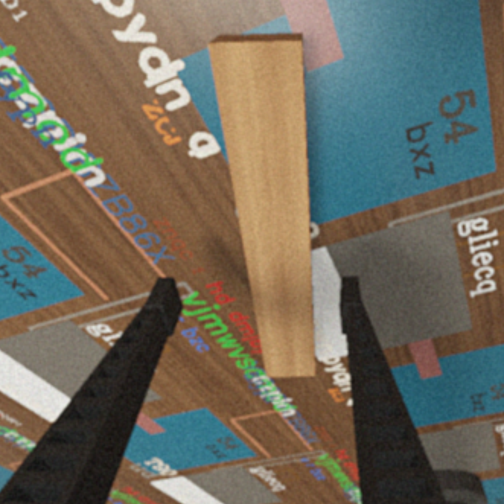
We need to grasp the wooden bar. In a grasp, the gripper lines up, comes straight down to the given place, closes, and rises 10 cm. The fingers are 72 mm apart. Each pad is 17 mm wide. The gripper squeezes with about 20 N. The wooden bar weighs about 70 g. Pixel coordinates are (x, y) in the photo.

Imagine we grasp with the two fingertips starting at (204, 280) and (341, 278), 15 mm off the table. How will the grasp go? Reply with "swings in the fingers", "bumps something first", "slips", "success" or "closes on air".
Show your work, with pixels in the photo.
Way in: clear.
The fingers overlap it by 3 mm from their tips.
Width at the pads: 31 mm
Once gripped, the pads press on it head-on.
Weight: about 70 g
Center of mass: (279, 249), 15 mm horizontally from the middle of where it's gripped
The pads can hold that.
Answer: success
